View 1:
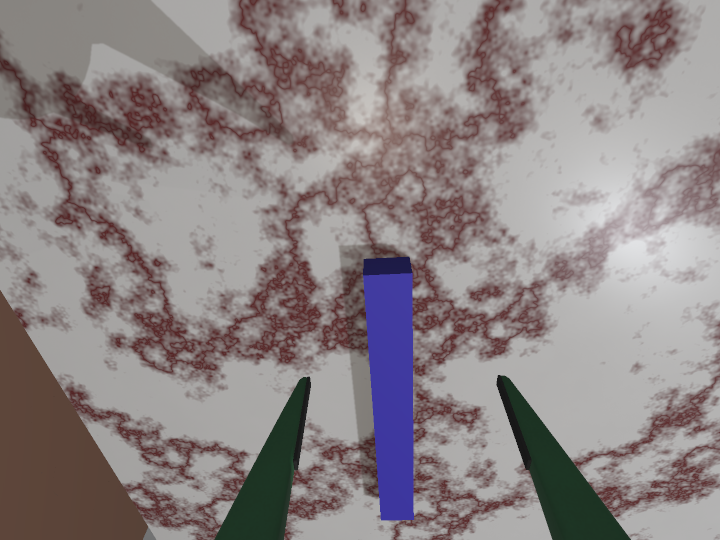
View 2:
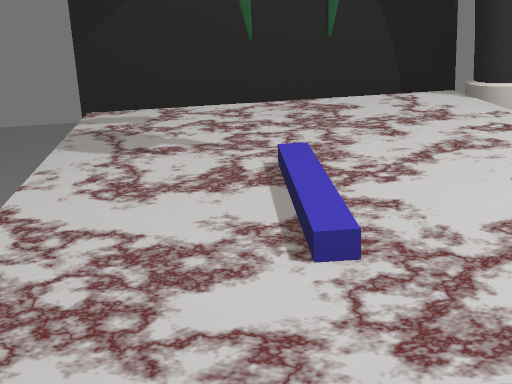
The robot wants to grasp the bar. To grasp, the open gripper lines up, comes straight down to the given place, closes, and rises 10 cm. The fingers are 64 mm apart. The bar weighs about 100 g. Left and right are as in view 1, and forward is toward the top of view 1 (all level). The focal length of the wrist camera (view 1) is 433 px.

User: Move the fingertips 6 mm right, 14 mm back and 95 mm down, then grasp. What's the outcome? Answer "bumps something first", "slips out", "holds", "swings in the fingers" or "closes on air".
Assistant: holds
